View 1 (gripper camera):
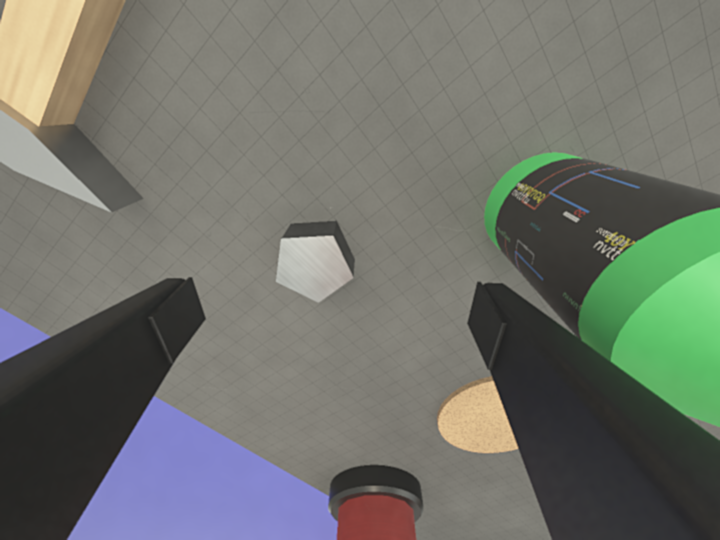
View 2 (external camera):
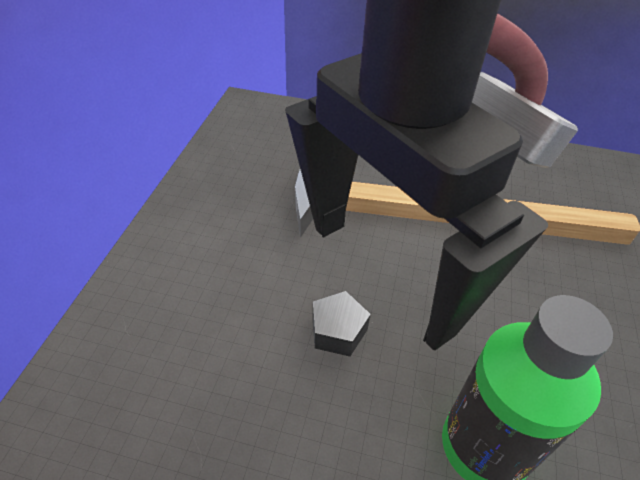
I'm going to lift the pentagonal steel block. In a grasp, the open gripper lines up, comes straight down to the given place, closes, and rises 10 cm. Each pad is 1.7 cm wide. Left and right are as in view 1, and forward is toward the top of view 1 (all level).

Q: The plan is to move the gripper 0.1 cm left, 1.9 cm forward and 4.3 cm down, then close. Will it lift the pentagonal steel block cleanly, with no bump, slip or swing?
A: No

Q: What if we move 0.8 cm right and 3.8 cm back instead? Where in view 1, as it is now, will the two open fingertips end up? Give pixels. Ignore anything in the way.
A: (247, 377) and (475, 381)

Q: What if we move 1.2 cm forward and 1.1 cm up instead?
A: (168, 284) and (492, 289)
